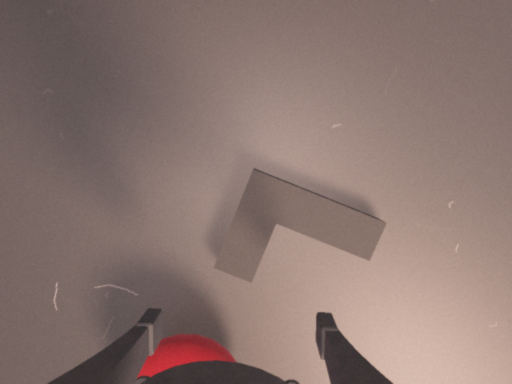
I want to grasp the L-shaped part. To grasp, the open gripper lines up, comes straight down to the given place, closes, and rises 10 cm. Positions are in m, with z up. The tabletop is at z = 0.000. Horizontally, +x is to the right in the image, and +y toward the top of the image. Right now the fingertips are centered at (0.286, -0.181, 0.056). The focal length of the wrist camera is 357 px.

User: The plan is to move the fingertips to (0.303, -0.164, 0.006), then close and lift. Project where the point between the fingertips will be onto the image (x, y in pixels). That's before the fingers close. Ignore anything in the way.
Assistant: (274, 254)

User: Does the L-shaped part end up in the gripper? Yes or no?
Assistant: No

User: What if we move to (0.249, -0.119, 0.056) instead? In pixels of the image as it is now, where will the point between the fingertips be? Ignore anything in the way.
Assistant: (149, 184)

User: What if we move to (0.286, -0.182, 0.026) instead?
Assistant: (243, 298)

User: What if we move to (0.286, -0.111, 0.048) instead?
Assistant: (239, 163)
